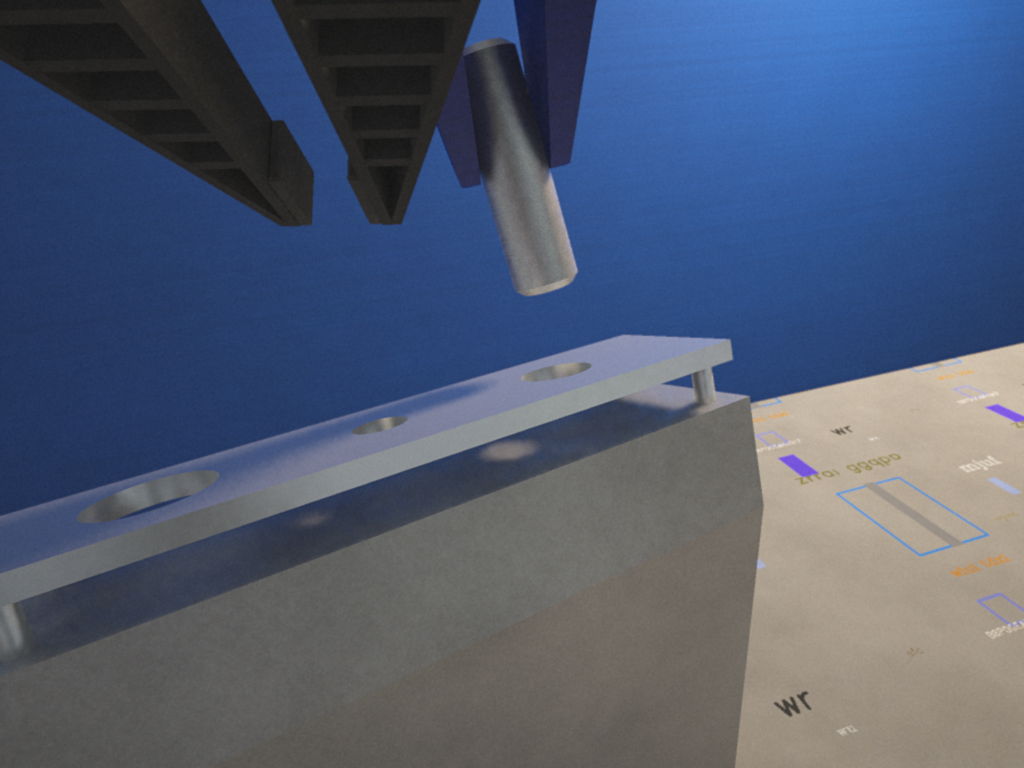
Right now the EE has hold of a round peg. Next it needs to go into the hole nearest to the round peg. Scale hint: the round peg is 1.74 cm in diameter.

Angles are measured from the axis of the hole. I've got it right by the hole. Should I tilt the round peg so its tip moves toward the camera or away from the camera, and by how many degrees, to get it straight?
Tip toward the camera, 4°

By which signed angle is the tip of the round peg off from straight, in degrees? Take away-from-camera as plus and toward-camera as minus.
+4°

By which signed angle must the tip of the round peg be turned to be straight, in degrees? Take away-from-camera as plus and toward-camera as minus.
-4°

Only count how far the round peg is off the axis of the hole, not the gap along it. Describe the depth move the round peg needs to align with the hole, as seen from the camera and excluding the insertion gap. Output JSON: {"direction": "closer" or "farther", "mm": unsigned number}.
{"direction": "closer", "mm": 15.7}

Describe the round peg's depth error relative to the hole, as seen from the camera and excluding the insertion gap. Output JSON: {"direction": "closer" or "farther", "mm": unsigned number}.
{"direction": "farther", "mm": 15.7}

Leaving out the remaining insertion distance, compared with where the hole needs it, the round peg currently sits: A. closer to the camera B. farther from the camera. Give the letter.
B

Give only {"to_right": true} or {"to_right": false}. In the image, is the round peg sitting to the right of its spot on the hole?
{"to_right": true}

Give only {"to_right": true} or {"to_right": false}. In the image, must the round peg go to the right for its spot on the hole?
{"to_right": false}

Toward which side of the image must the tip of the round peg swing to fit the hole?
Left

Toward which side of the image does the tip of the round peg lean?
Right

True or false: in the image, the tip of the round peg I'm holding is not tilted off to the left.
True
